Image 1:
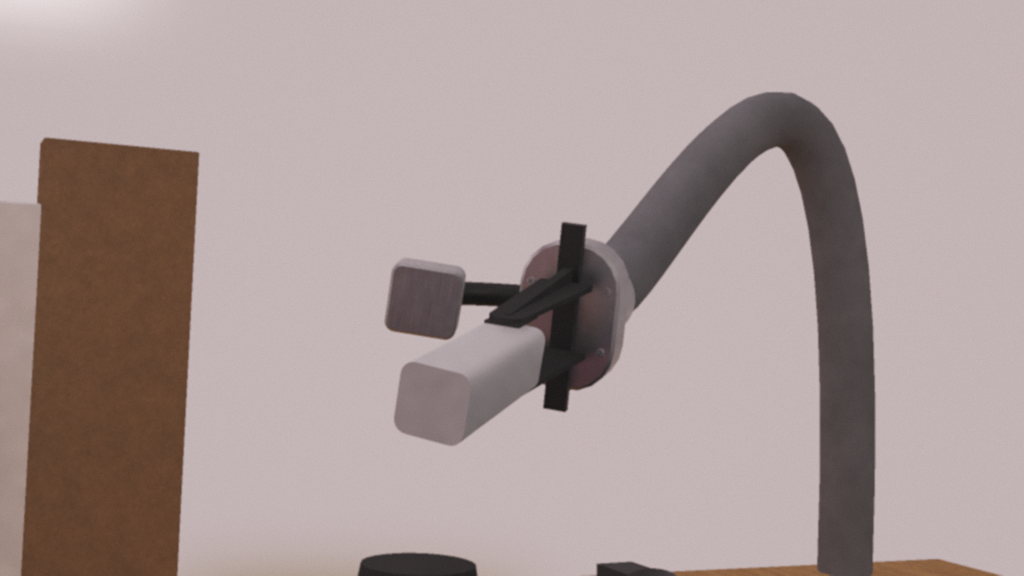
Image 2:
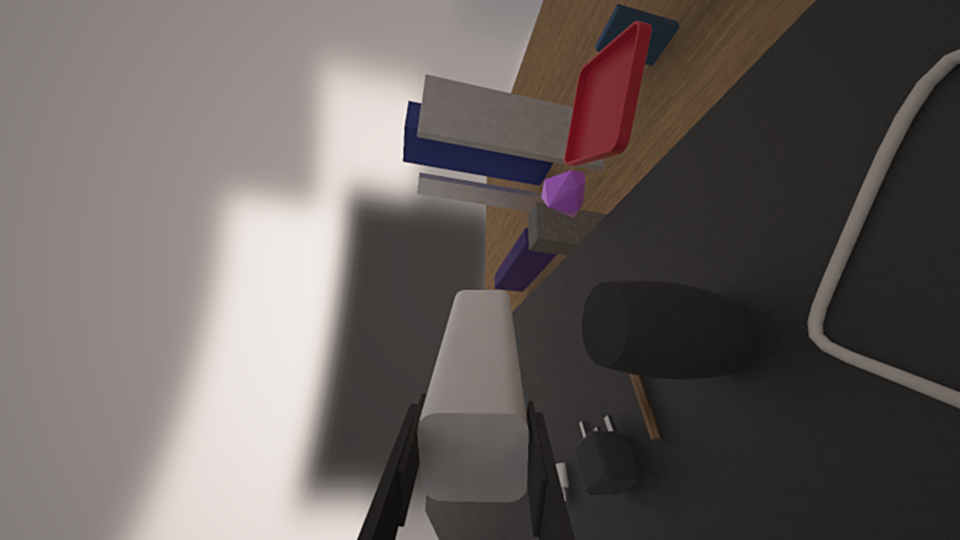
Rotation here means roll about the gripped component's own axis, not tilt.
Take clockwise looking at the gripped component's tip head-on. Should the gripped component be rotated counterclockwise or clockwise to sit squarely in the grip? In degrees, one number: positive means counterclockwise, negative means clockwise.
4
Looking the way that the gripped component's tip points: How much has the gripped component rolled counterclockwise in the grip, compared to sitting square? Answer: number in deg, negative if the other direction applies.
4
